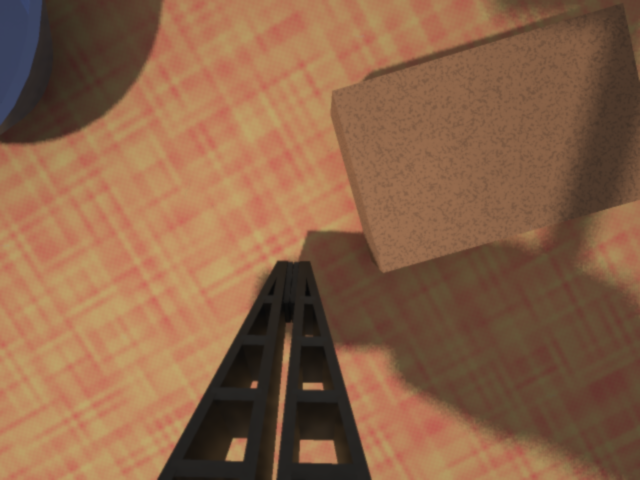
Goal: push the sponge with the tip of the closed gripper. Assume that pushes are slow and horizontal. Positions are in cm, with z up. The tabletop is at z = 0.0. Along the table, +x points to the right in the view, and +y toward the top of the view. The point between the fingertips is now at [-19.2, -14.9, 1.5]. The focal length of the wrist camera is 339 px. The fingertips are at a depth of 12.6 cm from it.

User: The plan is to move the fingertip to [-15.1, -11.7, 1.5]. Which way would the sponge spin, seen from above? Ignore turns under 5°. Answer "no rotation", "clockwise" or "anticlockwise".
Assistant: no rotation
